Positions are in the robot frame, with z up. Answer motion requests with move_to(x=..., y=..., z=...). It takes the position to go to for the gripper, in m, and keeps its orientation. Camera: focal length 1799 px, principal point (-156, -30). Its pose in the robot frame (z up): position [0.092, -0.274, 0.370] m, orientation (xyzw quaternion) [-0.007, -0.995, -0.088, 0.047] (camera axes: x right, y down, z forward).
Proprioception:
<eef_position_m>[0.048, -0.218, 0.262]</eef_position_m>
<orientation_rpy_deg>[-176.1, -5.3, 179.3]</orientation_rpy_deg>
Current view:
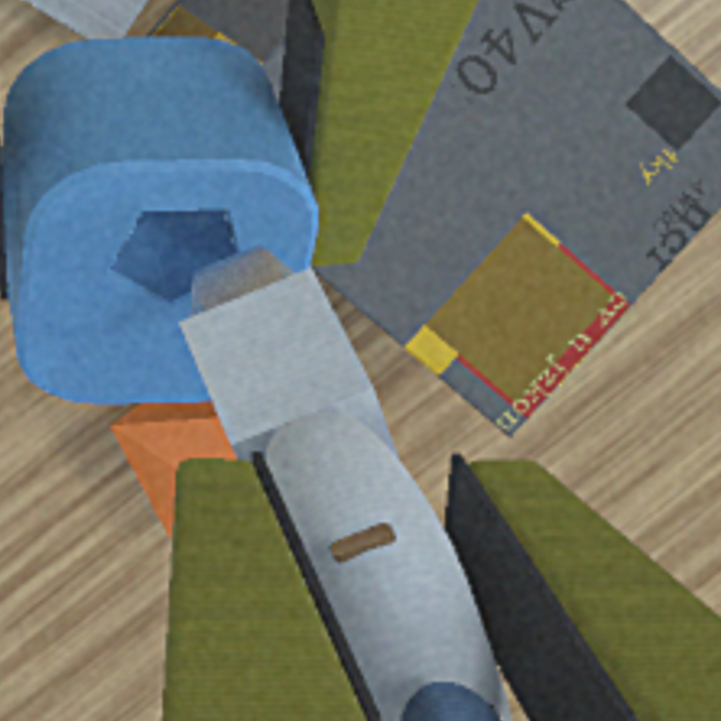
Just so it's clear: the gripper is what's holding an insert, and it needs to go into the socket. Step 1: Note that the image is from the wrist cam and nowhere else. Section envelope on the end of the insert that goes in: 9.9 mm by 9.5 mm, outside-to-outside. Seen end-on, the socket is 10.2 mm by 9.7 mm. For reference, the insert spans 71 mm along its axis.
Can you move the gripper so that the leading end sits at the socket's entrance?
move_to(x=0.051, y=-0.219, z=0.258)
